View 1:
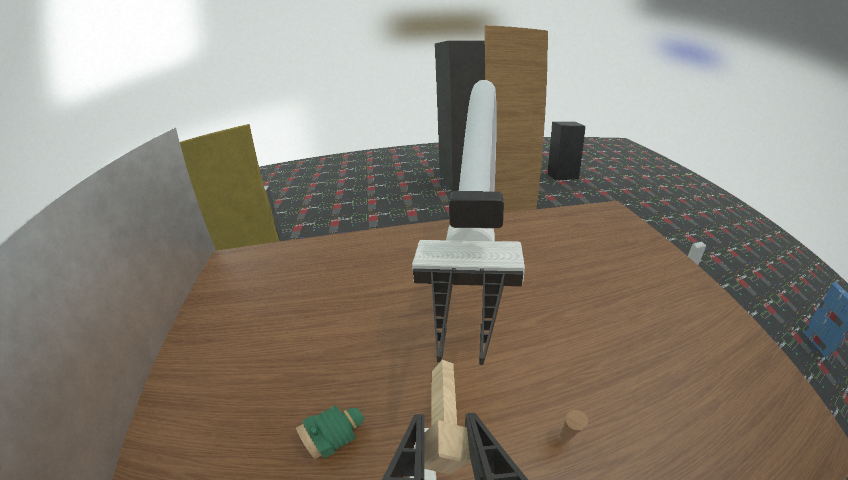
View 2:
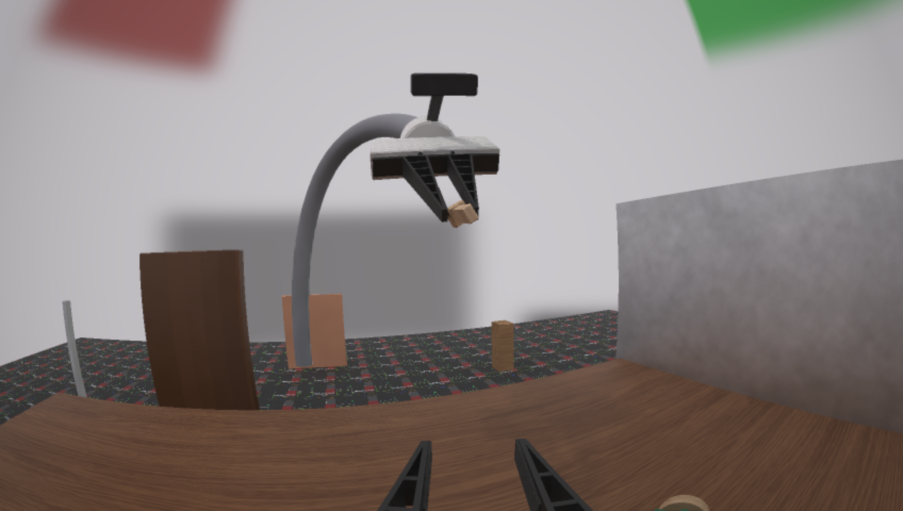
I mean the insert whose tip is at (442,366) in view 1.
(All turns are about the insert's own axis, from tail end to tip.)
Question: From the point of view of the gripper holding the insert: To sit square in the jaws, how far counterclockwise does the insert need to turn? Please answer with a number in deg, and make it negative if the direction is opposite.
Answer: 28.7
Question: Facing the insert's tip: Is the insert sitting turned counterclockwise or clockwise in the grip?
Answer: Counterclockwise
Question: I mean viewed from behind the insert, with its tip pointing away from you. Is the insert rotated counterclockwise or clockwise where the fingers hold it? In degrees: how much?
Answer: Clockwise, 28.7°
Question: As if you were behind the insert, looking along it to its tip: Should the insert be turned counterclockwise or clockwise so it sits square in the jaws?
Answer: Counterclockwise
